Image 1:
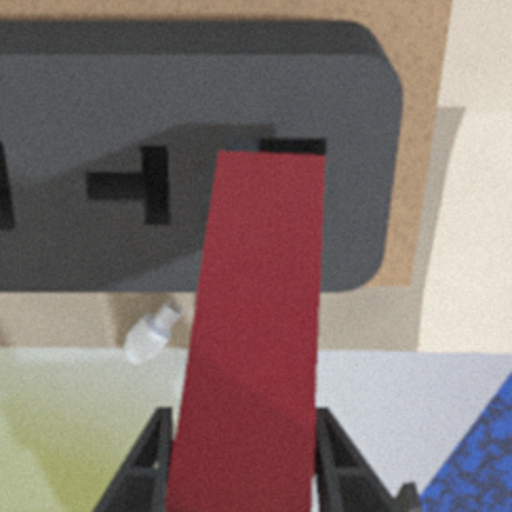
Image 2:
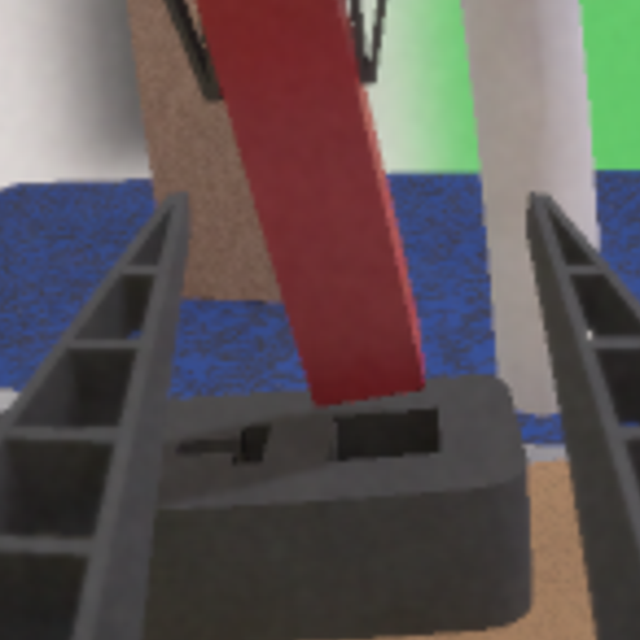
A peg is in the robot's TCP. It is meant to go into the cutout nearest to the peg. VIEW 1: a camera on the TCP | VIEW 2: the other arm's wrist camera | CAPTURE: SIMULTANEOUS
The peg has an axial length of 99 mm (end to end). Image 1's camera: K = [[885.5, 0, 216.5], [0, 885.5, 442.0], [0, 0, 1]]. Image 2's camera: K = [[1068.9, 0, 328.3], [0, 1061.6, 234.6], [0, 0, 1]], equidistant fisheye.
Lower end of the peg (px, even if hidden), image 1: (270, 194)
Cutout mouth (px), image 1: (274, 186)
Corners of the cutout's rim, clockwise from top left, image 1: (226, 137), (327, 137), (320, 232), (226, 232)
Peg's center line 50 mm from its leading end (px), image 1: (255, 347)
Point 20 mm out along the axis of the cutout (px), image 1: (279, 218)
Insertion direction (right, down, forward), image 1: [0.00, -0.61, 0.79]
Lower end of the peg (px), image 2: (369, 368)
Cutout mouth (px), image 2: (384, 433)
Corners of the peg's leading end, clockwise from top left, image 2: (321, 347), (416, 330), (421, 390), (319, 407)
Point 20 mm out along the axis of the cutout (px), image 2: (376, 352)
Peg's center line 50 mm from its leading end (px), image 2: (320, 175)
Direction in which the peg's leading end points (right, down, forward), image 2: [0.22, 0.85, 0.48]
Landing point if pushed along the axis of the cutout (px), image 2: (376, 427)
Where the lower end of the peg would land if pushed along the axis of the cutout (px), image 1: (267, 171)
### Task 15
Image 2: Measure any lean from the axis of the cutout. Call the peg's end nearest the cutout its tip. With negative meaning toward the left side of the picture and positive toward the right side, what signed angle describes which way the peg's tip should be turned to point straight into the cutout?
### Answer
-6°
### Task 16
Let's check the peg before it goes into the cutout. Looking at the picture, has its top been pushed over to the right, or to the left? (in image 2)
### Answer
Left
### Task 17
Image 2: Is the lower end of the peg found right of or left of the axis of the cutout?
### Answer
Left
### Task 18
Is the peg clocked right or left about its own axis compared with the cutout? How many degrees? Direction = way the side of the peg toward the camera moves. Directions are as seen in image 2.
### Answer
0 degrees
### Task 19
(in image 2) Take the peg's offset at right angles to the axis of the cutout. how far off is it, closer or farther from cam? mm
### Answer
farther, 4 mm
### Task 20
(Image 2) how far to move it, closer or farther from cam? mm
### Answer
closer, 4 mm
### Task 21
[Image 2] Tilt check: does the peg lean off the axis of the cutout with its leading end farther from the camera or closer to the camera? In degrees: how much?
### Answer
Farther, 16 degrees
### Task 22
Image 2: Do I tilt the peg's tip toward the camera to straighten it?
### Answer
Yes.
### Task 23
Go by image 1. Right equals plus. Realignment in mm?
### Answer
1 mm
